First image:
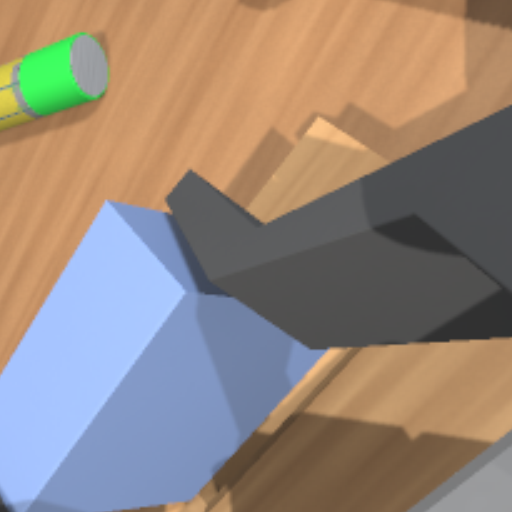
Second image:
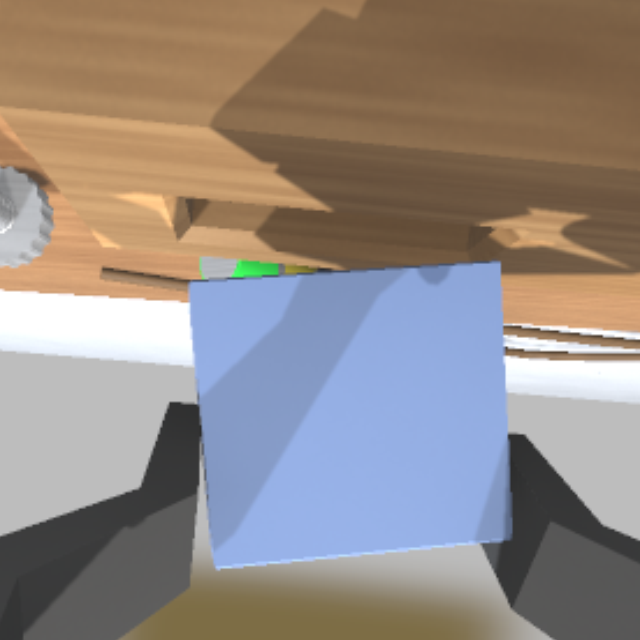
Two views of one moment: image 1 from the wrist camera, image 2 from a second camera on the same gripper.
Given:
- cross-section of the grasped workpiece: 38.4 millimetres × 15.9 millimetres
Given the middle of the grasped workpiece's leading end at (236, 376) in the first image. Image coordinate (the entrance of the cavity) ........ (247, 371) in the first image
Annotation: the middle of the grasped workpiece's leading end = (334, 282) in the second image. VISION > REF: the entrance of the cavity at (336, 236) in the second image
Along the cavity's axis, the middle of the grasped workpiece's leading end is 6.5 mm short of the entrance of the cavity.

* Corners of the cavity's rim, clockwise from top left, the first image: (296, 231), (386, 302), (200, 504), (136, 426)
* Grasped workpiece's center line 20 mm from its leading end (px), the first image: (143, 374)
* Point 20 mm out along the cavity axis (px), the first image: (175, 350)
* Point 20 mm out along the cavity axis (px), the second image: (321, 386)
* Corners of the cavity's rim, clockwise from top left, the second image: (179, 201), (509, 233), (464, 266), (190, 239)
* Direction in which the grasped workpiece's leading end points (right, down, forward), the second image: [-0.08, -0.99, -0.11]
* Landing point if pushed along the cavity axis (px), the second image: (339, 232)
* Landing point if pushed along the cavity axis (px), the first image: (257, 382)
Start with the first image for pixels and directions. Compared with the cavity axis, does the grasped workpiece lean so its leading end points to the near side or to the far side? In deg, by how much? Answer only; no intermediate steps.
4 degrees to the near side
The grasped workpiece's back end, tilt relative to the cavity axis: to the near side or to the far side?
Far side
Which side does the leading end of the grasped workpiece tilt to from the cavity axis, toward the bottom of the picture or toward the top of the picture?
Up
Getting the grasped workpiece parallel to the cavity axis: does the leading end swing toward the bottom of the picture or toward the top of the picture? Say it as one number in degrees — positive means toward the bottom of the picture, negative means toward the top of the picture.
9
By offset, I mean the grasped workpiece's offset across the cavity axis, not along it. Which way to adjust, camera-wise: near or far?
Far.
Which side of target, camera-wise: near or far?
Near.
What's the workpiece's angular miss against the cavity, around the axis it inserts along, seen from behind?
4 degrees clockwise
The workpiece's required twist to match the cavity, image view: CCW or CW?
CCW
